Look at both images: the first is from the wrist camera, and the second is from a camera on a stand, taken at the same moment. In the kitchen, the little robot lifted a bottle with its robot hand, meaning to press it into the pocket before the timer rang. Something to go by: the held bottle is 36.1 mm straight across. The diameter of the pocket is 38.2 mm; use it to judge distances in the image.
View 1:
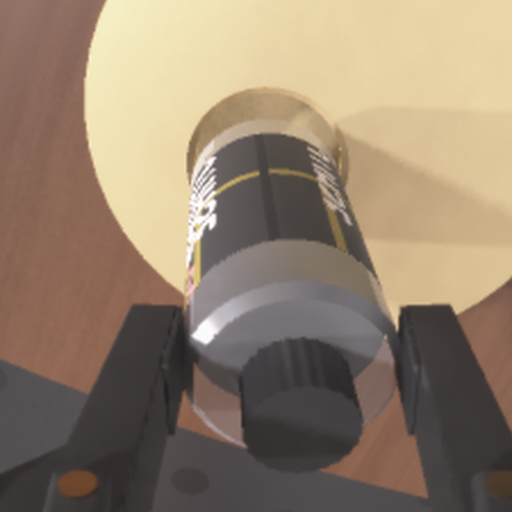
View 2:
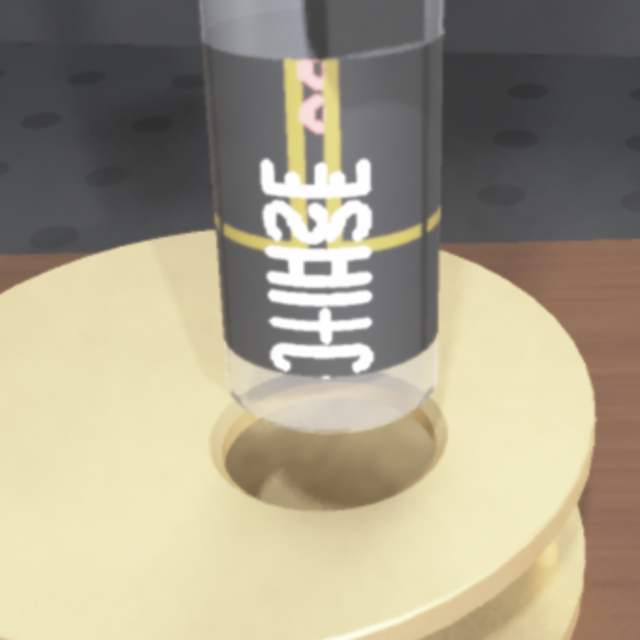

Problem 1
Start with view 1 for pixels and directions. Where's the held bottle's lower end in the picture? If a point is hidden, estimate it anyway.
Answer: (264, 185)
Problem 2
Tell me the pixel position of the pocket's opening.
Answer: (267, 166)
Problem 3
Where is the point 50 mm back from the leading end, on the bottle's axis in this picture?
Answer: (281, 296)
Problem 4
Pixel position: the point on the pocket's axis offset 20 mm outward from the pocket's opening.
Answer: (265, 195)
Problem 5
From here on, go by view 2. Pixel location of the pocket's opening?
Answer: (328, 433)
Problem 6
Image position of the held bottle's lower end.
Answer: (332, 386)
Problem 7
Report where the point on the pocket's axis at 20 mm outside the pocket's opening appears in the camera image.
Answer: (321, 338)
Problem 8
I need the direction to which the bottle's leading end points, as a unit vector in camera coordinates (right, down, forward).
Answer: [0.02, 0.89, 0.45]
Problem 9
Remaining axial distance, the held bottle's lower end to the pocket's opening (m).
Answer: 0.0100 m
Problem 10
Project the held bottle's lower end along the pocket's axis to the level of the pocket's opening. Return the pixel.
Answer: (335, 433)
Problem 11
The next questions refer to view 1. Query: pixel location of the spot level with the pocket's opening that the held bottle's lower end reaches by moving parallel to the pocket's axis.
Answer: (266, 171)
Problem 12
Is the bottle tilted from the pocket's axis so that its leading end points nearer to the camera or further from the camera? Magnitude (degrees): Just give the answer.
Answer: nearer, 3°
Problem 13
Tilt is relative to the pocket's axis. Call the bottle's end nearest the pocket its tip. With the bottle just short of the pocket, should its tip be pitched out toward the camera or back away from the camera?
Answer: Back away from the camera
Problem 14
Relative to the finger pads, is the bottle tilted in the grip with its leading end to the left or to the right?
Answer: left
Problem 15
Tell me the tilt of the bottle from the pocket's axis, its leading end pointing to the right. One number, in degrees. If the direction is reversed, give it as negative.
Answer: -6
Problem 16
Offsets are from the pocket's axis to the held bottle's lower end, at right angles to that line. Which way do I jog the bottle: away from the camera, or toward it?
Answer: toward
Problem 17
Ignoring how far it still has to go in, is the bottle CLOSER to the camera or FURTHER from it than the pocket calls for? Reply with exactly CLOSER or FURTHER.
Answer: FURTHER
